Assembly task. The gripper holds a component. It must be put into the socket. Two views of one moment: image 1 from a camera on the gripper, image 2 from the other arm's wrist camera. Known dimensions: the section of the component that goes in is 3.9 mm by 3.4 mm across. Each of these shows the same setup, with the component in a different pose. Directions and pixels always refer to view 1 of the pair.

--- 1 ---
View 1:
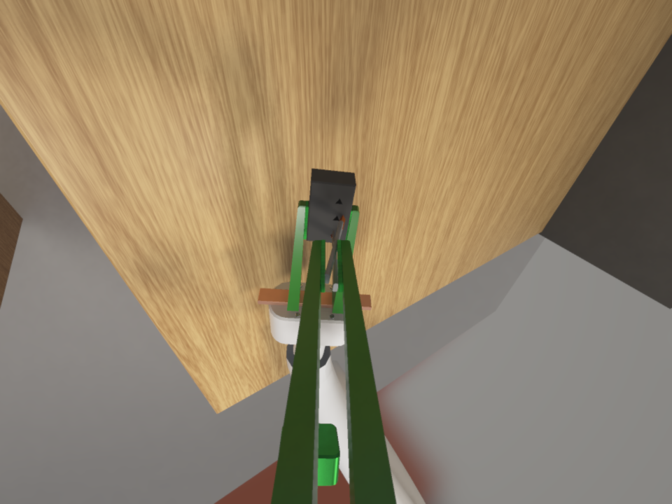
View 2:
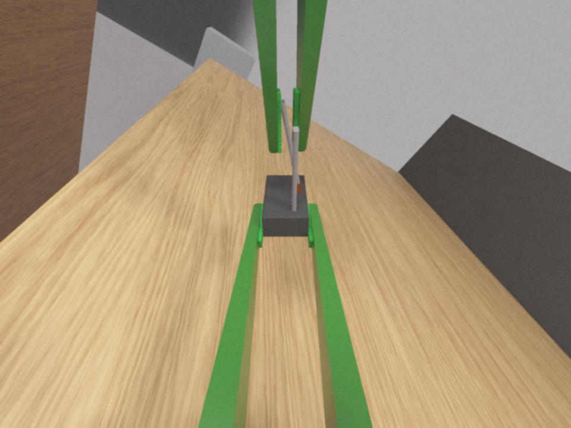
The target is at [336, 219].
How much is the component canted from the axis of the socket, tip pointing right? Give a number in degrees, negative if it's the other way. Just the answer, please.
11
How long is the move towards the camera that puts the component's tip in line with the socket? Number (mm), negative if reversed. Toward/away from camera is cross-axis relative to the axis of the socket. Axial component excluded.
-1

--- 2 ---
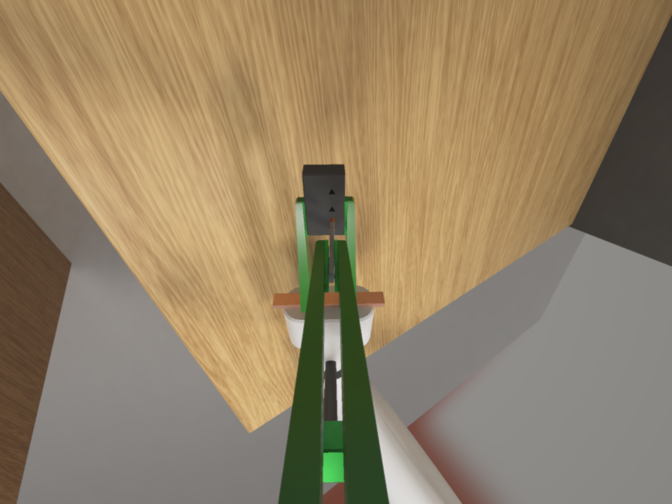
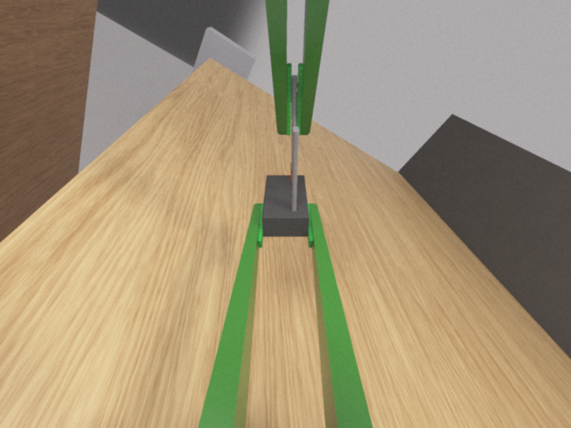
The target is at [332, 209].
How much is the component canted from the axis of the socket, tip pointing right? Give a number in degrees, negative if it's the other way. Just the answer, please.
1
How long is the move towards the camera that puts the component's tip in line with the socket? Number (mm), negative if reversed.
0

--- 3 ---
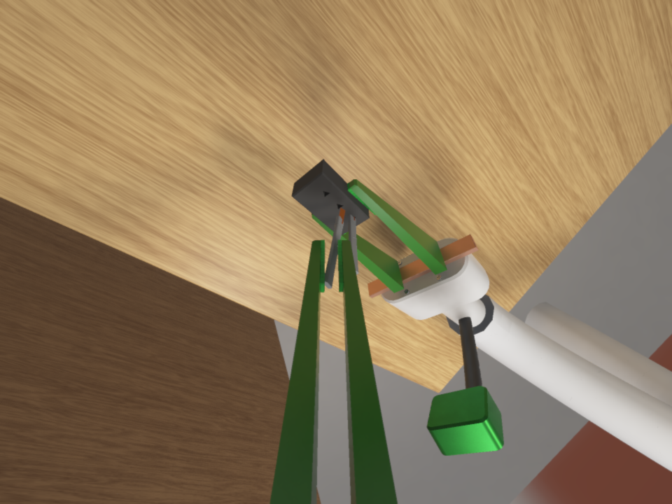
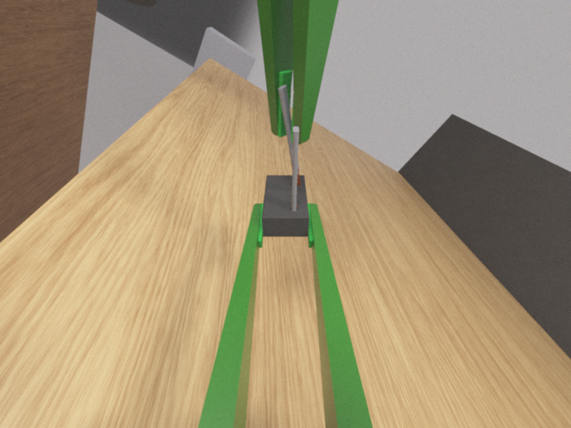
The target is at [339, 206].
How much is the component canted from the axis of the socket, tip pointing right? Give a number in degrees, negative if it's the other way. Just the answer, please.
8
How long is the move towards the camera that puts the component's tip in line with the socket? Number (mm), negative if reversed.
-3

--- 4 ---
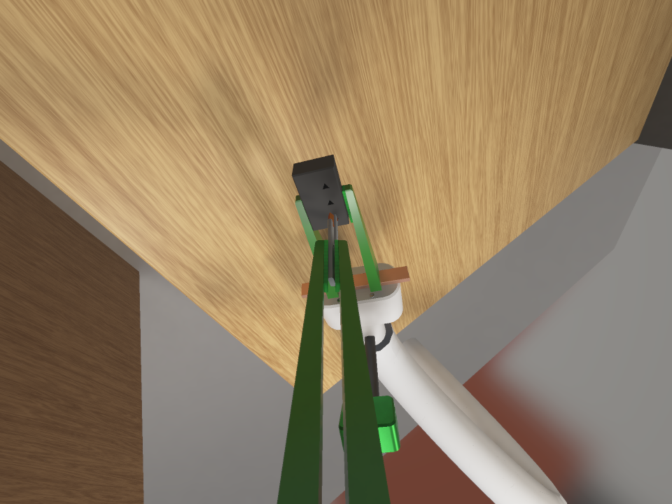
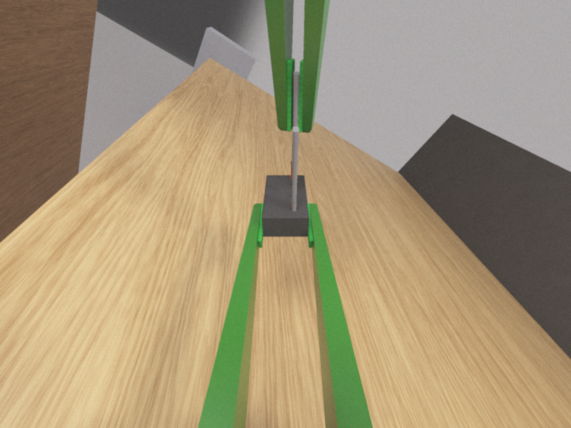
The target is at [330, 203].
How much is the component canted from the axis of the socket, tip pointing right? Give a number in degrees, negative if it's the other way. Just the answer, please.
0
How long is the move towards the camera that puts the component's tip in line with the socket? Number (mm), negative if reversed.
0

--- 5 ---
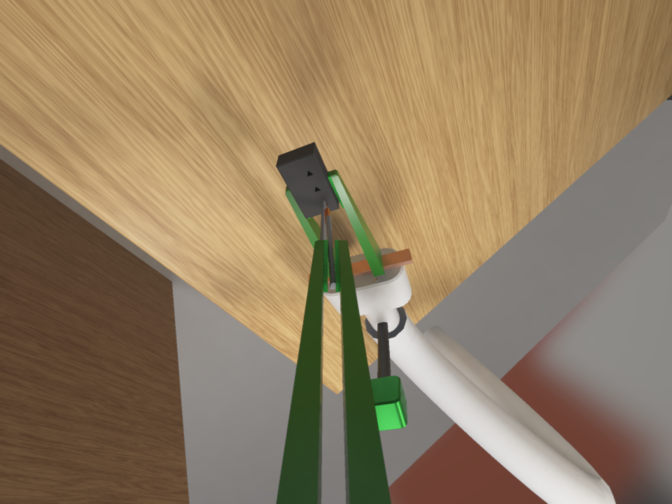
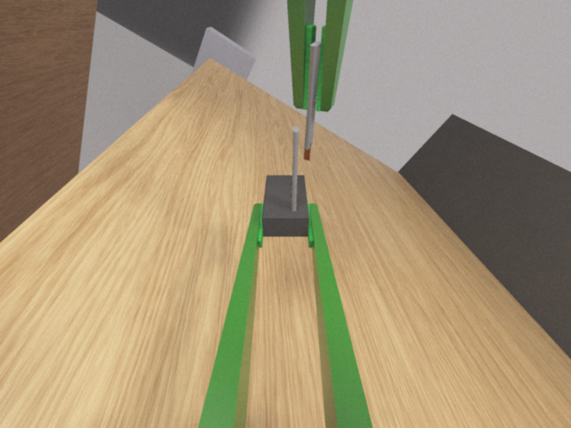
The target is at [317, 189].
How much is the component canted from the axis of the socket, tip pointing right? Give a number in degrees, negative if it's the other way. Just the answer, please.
-4
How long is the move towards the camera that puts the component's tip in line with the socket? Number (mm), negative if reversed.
-3

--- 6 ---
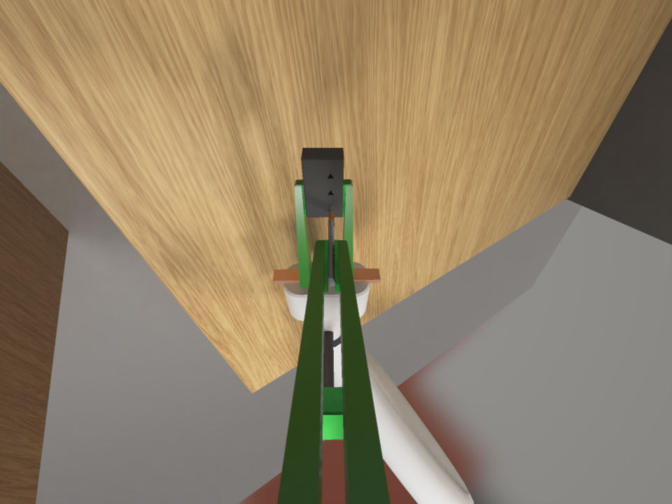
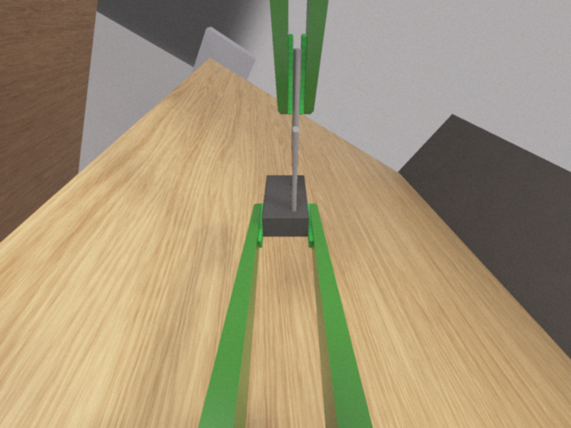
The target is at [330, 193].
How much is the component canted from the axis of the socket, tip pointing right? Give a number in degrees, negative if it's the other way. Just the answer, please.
0
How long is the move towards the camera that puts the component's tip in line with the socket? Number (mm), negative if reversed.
1
